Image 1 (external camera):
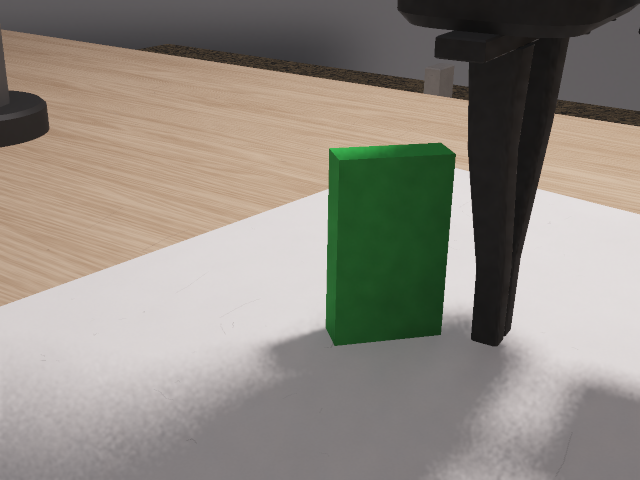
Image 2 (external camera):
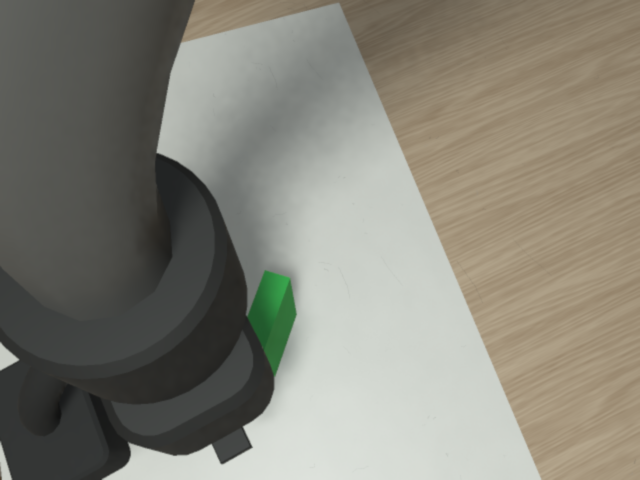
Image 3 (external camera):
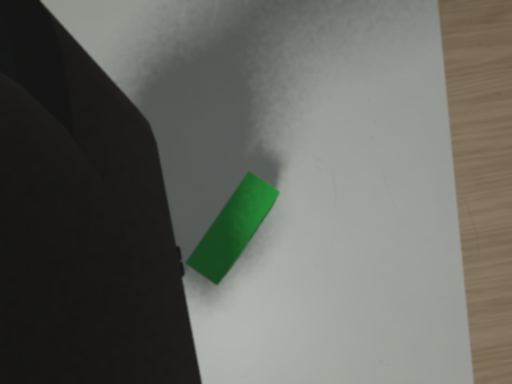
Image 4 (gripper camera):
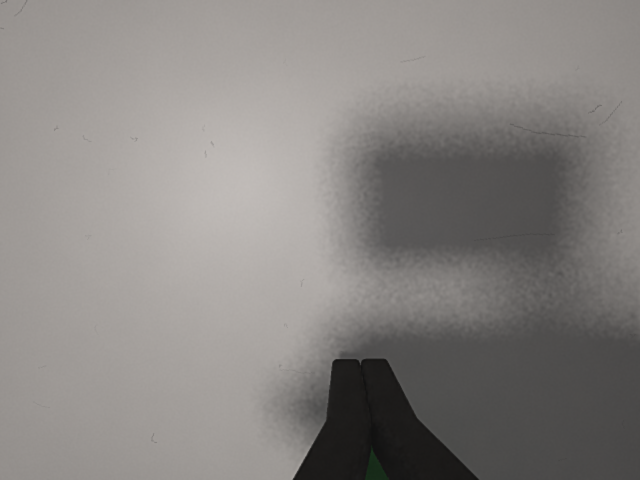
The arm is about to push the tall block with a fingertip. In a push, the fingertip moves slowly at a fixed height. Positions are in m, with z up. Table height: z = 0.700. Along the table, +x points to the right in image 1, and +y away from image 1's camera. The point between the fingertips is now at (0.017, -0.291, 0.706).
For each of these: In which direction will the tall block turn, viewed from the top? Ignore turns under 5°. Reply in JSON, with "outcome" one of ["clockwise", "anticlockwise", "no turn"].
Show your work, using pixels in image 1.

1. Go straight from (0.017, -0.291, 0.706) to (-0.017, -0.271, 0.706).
Center of mass: (387, 245)
Path: (491, 333) to (395, 307)
Looking along the push, its line passes 0.009 m right of the center of mass.
Pushing on the right turns it counterclockwise.
Answer: {"outcome": "anticlockwise"}
